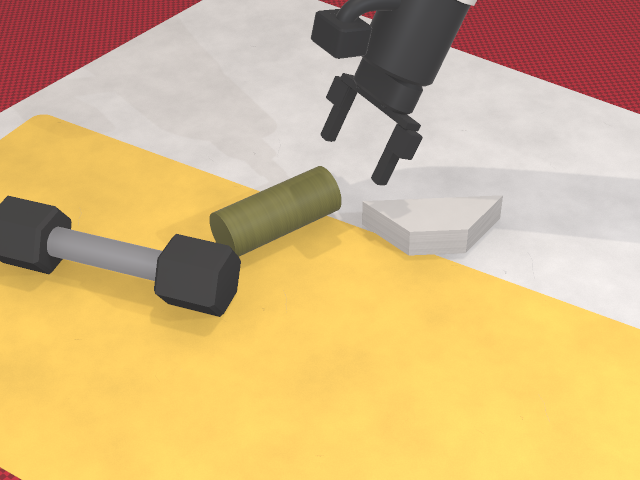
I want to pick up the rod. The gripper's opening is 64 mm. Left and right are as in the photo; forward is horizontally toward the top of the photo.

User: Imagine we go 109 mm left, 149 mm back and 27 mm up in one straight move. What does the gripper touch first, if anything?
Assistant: Nothing
